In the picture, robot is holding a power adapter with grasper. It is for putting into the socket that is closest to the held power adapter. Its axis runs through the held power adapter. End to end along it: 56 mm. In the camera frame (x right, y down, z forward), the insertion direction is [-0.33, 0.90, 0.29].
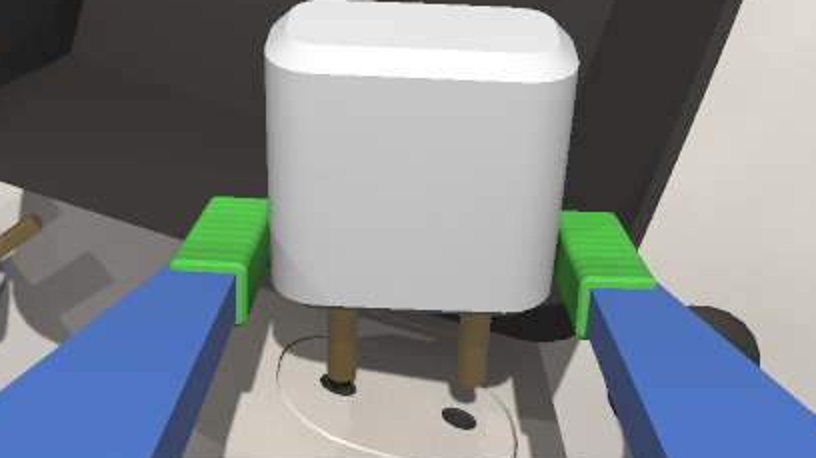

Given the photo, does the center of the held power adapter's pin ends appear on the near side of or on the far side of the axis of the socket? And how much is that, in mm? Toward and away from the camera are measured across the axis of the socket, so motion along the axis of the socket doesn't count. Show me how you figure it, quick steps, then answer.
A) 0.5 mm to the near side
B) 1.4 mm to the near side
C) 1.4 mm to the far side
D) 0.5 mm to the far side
Tip at [405, 377], socket at [399, 401]
Gap along the axis ≈ 3.5 mm
Pushed straight in, it lands at [398, 396]
Its miss has a component of 4.7 px to the far side
Scale that way ≈ 3.35 px/mm
Offset = 4.7 / 3.35 = 1.4 mm
Final answer: C
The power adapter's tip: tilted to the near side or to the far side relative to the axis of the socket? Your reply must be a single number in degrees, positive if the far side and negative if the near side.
14
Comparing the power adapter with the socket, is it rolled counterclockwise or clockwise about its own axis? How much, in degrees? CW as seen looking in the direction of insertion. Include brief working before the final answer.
Across its tip, its midline runs from [327, 374] to [483, 380]
Matched to the socket, that would run from [327, 374] to [483, 380]
So it's rolled about 0°
Final answer: 0 degrees
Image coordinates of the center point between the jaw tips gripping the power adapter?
[412, 232]
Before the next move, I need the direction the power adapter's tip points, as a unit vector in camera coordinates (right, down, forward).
[-0.04, 0.88, 0.47]
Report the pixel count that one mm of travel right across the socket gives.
6.7
